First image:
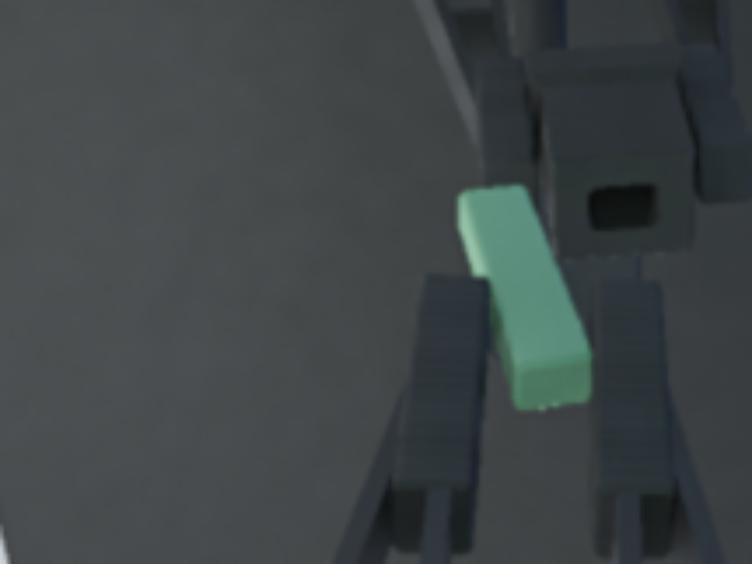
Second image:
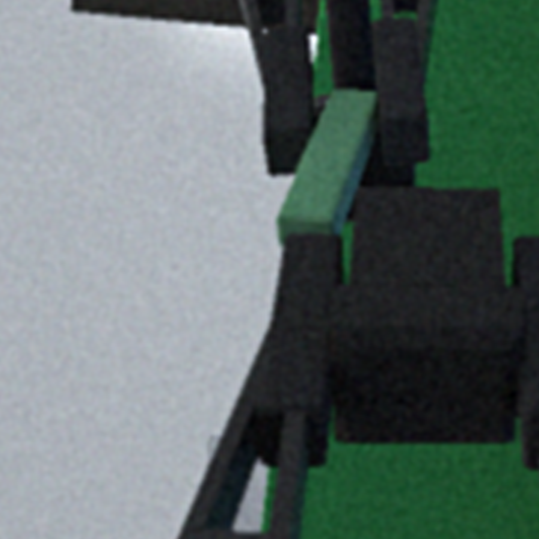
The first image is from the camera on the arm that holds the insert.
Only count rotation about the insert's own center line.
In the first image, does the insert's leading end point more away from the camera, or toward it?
Away
